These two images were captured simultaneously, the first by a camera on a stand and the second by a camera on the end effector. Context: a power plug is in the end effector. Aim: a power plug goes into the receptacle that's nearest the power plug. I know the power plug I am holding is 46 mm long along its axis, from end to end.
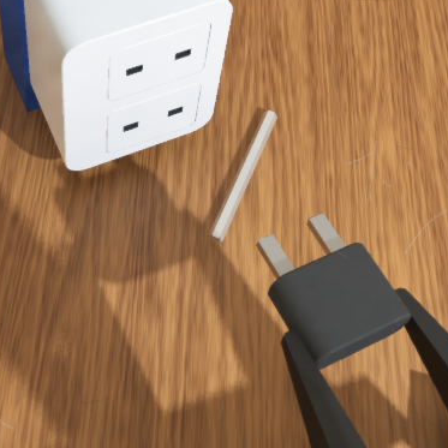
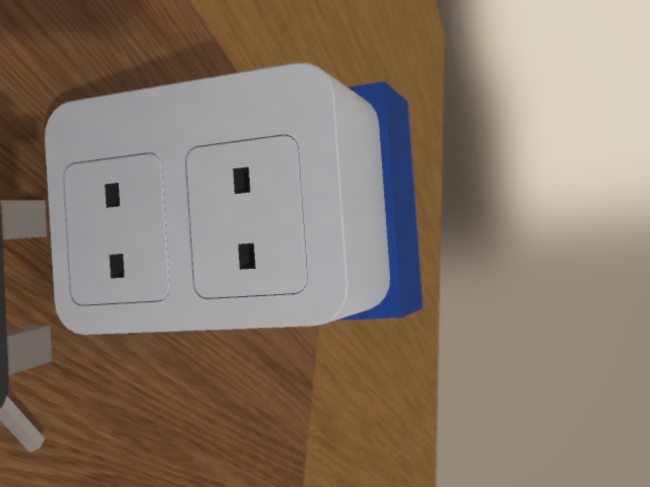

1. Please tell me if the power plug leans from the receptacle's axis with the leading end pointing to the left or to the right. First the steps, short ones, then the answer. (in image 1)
Leading end at (289, 227)
30 mm back along its center line: (336, 301)
If it were straight, that would be at (331, 303)
The difference has a component of 4.9 px to the right
At about 2.89 px/mm, that's 4.9 / 2.89 = 1.7 mm
Its tail end leans asin(1.7 / 30) = 3° that way, so its leading end points to the left
So: left

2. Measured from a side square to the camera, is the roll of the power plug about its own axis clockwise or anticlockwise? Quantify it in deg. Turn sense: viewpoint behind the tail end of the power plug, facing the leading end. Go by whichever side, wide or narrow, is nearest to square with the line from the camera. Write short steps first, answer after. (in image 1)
Across its leading end, its midline runs from (256, 241) to (321, 214)
Square to the camera, that would run from (256, 248) to (322, 207)
So it's rolled about 26° clockwise
So: 26 degrees clockwise

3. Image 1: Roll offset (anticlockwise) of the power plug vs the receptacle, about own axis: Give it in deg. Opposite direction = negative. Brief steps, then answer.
Across its leading end, its midline runs from (256, 241) to (321, 214)
Matched to the receptacle, that would run from (255, 243) to (321, 212)
So it's rolled about 4° clockwise
So: -4

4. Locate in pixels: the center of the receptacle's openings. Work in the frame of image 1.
(158, 62)

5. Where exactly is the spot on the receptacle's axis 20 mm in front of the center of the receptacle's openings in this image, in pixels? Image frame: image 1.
(179, 100)

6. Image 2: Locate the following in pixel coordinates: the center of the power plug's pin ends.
(41, 280)

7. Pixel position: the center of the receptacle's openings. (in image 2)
(244, 218)

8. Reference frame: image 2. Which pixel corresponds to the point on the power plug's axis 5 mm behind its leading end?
(20, 284)

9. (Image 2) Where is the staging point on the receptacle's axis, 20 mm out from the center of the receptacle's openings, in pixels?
(210, 215)

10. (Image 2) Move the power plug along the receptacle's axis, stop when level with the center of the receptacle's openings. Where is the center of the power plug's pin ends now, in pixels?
(248, 266)

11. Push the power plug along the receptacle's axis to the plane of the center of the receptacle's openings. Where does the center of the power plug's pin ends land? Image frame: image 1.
(189, 51)
